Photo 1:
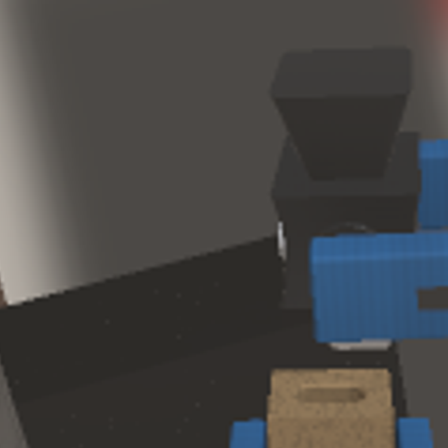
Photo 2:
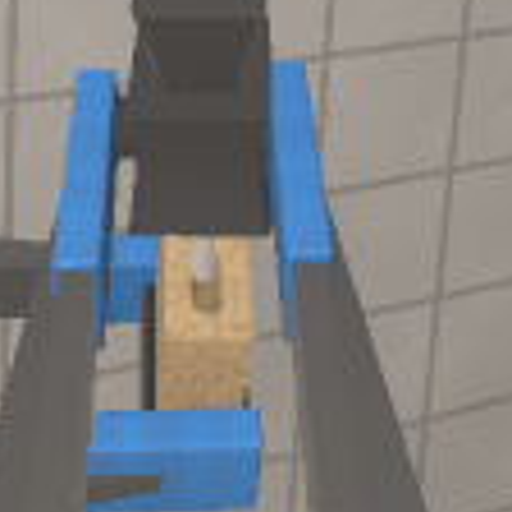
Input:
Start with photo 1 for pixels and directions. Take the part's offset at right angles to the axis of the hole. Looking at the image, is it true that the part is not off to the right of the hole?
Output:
No
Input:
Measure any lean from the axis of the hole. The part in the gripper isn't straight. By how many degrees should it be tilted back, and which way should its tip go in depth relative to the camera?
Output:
7°, tip toward the camera
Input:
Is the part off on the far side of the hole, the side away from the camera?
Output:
No
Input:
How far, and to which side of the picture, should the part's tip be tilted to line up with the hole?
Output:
3° to the left
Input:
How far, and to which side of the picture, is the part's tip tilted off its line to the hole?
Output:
3° to the right
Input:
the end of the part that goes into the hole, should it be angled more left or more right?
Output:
left
